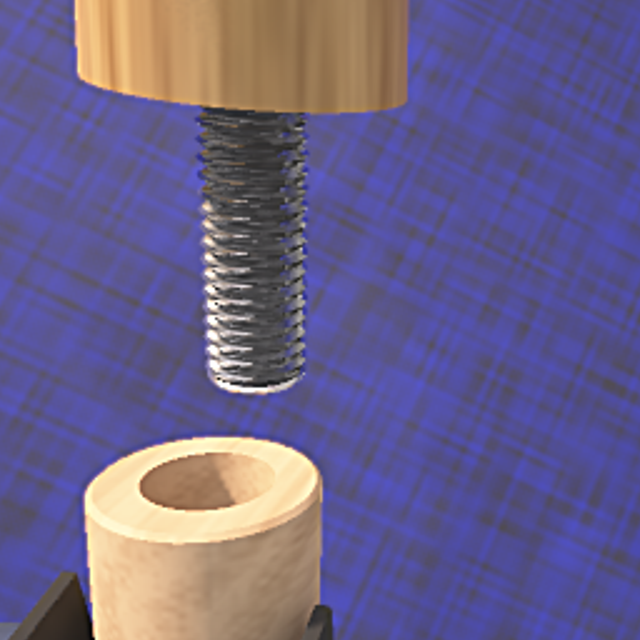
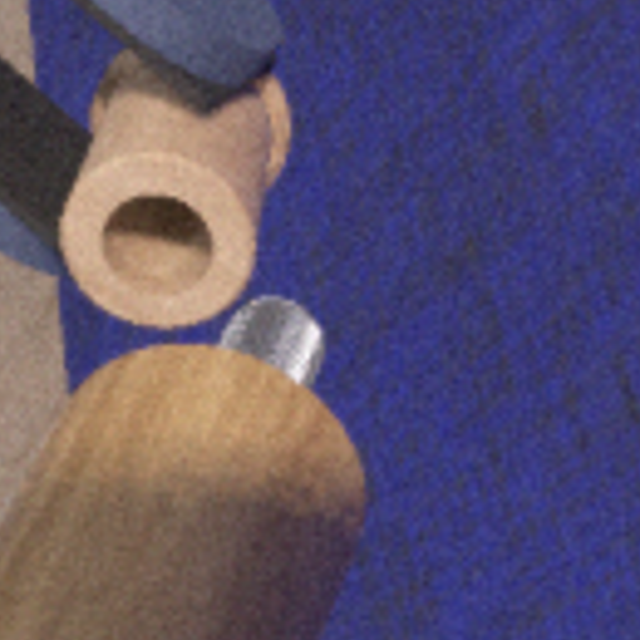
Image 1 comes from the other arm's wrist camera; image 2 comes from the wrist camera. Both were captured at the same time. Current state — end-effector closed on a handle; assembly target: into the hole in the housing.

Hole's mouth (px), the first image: (209, 479)
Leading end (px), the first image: (257, 373)
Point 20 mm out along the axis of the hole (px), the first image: (203, 189)
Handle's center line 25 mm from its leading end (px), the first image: (252, 52)
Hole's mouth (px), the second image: (157, 245)
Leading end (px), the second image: (277, 339)
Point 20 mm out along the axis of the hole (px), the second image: (121, 374)
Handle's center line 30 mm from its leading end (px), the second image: (179, 548)
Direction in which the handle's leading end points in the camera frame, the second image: [0.14, -0.50, 0.85]
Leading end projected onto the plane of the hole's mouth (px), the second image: (280, 315)
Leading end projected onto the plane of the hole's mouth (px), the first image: (257, 418)

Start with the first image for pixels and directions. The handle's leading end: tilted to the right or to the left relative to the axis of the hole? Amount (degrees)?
Right, 1°

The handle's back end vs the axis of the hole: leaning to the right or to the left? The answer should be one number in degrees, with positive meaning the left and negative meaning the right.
1

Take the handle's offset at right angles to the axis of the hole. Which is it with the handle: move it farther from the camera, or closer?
Move it closer to the camera, 10.8 mm.

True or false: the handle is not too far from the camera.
False

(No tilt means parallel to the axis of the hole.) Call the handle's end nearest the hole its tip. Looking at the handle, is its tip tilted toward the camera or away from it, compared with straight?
away

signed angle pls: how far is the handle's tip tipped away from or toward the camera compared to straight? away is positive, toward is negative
+9°

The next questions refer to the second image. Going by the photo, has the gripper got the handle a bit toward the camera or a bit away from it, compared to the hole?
A bit away from the camera, 3.9 mm.

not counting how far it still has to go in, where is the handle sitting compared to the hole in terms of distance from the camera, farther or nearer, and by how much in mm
farther, 3.9 mm
